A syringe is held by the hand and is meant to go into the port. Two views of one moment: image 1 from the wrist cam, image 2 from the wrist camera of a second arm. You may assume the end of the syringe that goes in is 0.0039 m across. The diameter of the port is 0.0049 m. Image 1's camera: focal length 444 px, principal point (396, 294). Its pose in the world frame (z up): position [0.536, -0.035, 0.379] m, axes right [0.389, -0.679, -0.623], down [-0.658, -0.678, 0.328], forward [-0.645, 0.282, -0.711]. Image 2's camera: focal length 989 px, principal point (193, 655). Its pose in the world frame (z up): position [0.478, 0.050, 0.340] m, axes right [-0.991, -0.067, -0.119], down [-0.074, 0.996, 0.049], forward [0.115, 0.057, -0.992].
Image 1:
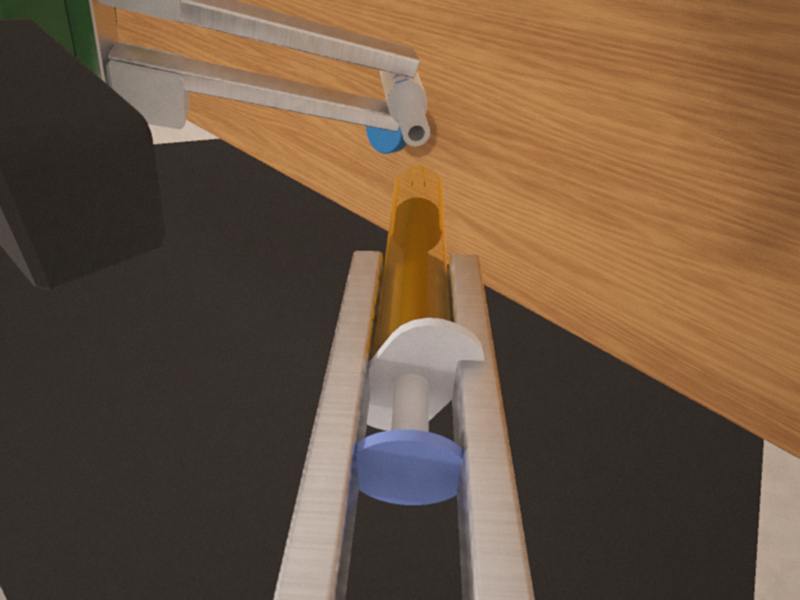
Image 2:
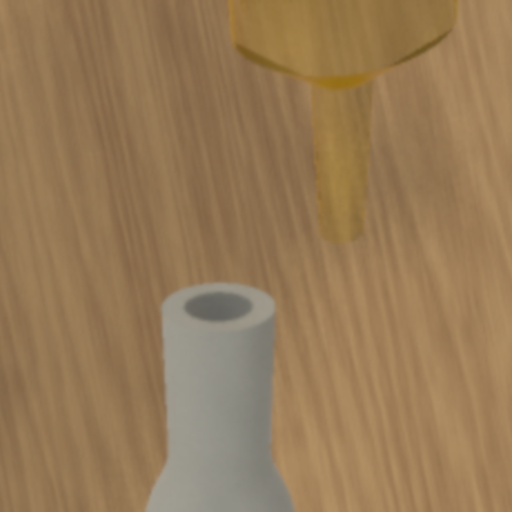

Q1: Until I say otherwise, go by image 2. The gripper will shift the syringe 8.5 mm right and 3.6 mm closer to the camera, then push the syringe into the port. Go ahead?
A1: No. That move goes the wrong way. Tilt the syringe's back end 5° right and 12° farther from the camera, pivoting on its tip. Move the syringe 8.5 mm left and 3.6 mm closer to the camera. Then push it straight in.
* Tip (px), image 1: (418, 168)
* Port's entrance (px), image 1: (416, 133)
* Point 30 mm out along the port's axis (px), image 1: (434, 192)
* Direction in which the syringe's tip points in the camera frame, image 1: [0.05, -0.63, 0.78]
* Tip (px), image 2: (341, 230)
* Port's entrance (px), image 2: (218, 306)
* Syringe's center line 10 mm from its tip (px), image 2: (341, 82)
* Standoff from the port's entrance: 4.0 mm
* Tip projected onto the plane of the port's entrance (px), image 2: (337, 286)
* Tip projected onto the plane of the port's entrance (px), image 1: (417, 161)
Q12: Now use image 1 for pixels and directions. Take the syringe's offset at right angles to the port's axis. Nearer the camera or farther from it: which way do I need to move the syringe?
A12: Nearer the camera.
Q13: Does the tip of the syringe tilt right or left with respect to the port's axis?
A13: Right
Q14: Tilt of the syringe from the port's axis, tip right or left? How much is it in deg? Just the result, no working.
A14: 7° right
